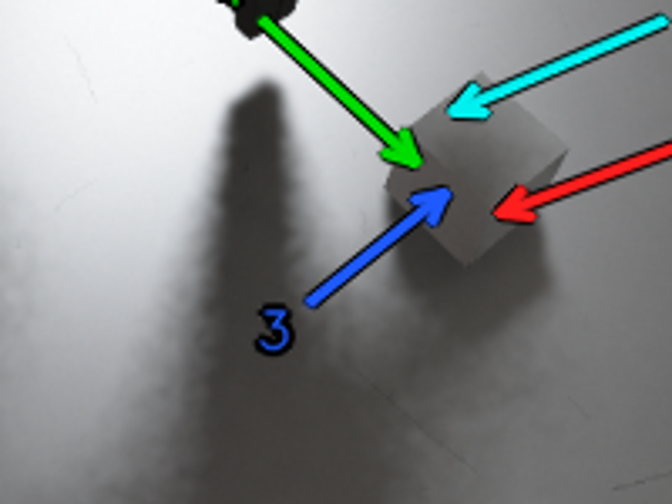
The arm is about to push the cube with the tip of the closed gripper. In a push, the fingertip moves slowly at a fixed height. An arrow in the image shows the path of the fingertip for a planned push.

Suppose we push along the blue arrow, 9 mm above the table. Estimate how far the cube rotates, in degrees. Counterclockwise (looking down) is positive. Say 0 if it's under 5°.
0
